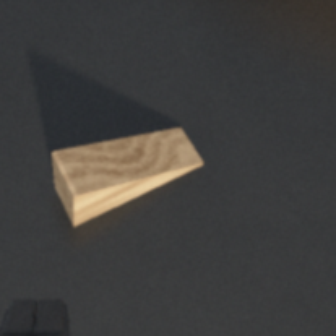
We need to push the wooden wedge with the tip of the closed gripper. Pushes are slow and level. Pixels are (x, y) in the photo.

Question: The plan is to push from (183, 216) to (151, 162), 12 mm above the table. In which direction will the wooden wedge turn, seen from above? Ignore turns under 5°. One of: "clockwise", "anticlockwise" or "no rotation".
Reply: anticlockwise

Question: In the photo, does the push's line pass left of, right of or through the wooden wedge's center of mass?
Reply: Right of it

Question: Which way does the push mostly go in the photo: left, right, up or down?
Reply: up
